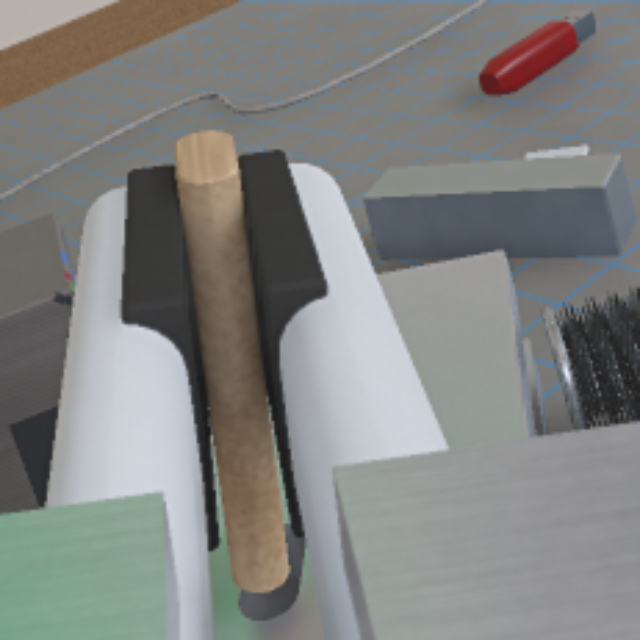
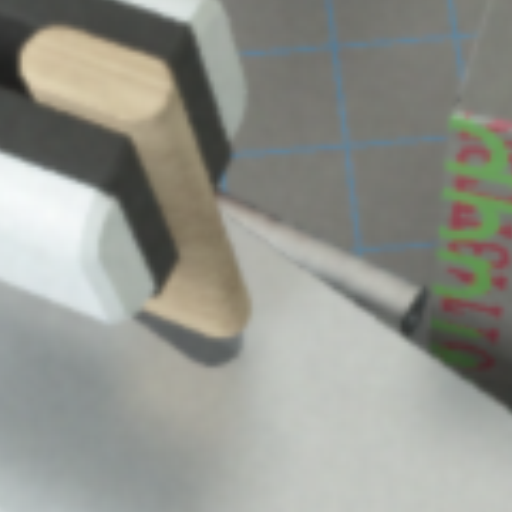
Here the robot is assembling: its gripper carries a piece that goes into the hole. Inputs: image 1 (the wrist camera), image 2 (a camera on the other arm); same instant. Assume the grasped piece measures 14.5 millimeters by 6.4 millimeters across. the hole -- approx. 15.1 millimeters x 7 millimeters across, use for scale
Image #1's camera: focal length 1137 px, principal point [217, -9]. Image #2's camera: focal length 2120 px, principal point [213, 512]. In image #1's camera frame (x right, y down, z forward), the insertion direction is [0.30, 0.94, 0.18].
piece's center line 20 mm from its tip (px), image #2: [155, 215]
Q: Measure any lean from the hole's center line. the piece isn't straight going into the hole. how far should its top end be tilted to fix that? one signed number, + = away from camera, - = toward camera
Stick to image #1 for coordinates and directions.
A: +4°
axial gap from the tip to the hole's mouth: 2.9 mm
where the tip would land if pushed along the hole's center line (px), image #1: [264, 569]
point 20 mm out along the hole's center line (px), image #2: [173, 213]
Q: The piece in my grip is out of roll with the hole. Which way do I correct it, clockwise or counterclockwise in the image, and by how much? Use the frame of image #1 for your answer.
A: Clockwise, by 14°.
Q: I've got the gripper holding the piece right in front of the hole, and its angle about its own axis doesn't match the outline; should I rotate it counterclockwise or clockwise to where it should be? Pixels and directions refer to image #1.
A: Rotate it 14° clockwise.
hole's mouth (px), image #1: [273, 569]
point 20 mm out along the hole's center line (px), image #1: [221, 416]
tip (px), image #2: [190, 298]
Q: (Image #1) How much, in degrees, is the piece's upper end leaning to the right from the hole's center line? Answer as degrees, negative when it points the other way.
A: 10
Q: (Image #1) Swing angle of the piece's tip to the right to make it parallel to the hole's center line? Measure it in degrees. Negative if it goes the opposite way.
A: 10
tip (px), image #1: [257, 547]
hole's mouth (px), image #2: [184, 318]
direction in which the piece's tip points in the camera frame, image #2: [0.16, 0.32, 0.93]
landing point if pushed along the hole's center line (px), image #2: [191, 312]
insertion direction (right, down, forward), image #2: [0.04, 0.45, 0.89]
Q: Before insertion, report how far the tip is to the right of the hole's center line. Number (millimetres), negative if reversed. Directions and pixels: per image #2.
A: 0.9
